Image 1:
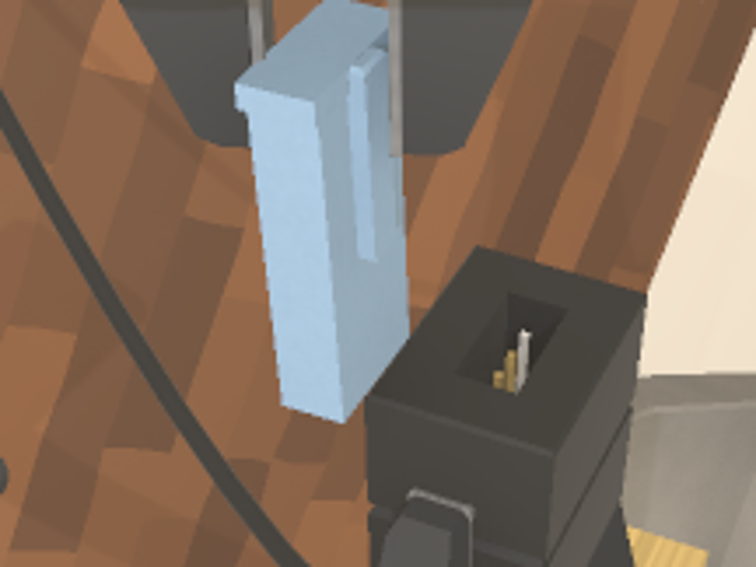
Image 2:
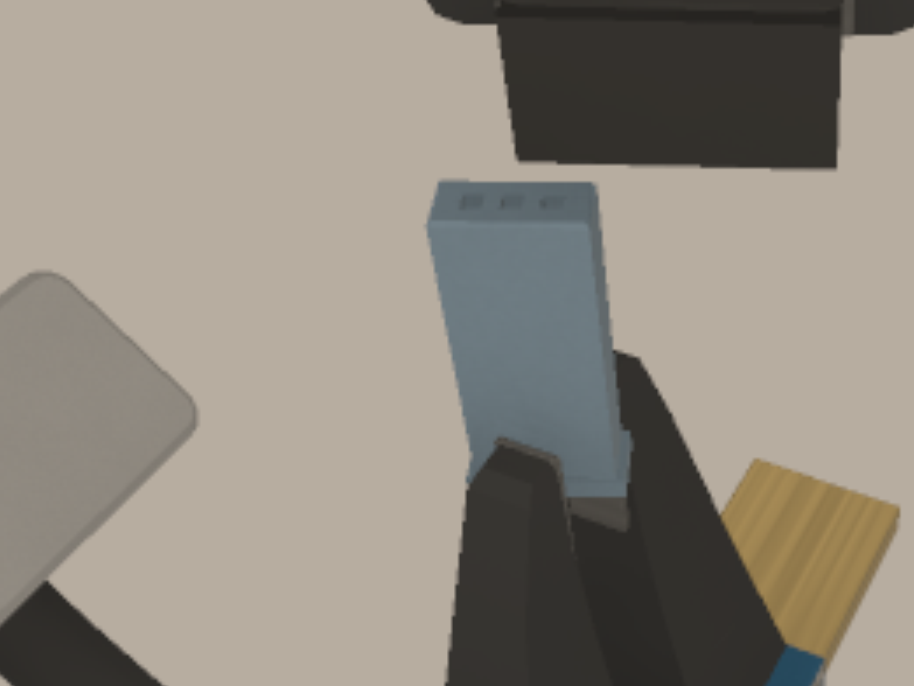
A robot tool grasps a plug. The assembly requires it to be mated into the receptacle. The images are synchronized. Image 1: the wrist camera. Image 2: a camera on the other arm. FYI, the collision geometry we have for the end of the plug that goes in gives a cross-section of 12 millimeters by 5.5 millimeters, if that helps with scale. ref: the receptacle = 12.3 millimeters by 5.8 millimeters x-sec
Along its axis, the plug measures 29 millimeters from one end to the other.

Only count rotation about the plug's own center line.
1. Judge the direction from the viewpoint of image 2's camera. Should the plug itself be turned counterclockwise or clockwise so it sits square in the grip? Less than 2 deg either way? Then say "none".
Clockwise
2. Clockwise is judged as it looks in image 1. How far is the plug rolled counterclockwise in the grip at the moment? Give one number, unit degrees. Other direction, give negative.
-23
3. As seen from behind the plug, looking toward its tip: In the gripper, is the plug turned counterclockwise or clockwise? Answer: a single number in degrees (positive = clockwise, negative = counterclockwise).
23
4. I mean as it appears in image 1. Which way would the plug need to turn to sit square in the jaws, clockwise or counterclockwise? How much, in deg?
23 deg counterclockwise
